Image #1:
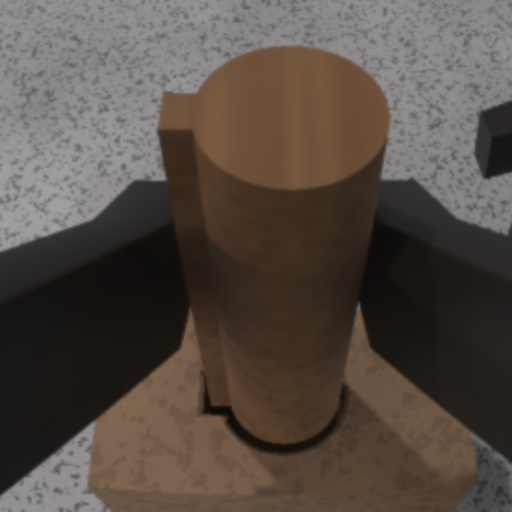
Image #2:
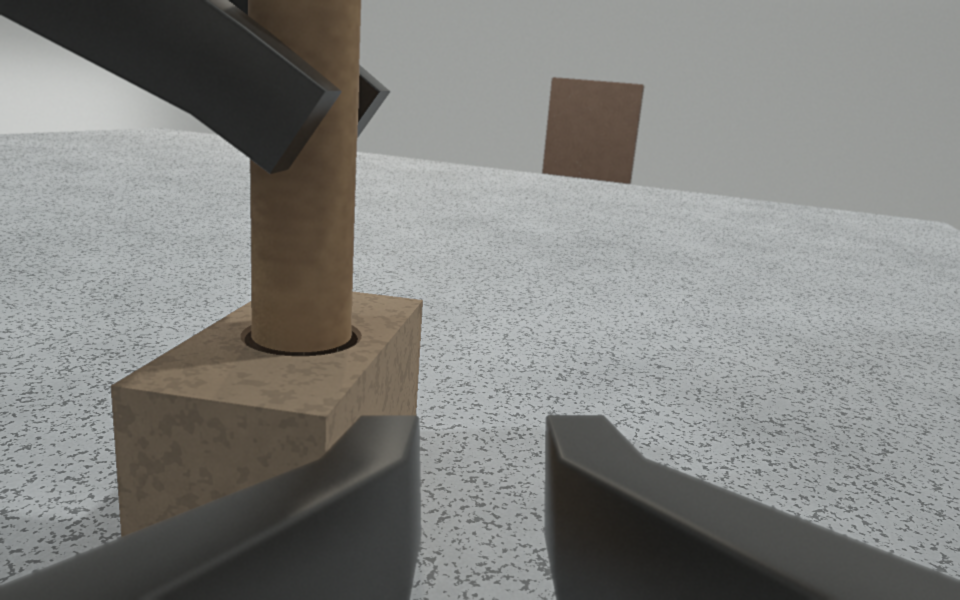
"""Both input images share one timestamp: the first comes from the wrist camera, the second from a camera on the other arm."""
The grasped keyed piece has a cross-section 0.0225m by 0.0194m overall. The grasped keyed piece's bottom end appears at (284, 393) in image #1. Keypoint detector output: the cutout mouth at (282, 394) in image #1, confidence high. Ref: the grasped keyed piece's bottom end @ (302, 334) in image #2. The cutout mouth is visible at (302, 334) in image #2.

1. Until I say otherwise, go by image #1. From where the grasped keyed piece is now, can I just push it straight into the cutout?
Yes. It's lined up and straight, so push it straight in.
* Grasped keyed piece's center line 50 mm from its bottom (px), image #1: (288, 238)
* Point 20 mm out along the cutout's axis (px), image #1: (283, 346)
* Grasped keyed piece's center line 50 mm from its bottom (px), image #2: (304, 74)
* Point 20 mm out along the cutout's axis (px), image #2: (303, 237)
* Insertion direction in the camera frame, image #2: [-0.08, 0.96, 0.28]
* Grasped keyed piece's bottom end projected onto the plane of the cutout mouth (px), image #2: (302, 335)
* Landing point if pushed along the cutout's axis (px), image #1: (284, 393)

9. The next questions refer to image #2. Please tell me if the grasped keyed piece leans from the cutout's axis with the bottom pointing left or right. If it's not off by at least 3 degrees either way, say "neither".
neither
